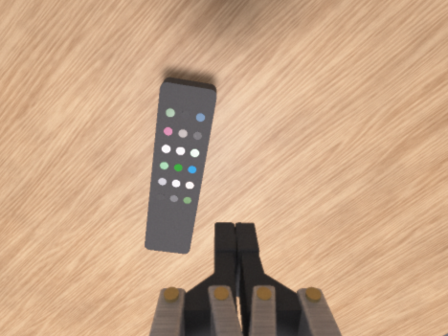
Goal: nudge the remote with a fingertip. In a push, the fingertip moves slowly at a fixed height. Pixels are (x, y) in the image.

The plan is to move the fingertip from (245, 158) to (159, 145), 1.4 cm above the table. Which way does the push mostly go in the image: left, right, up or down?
left

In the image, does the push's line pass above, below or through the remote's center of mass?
Above it

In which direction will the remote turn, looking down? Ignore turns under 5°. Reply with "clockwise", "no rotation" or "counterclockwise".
counterclockwise
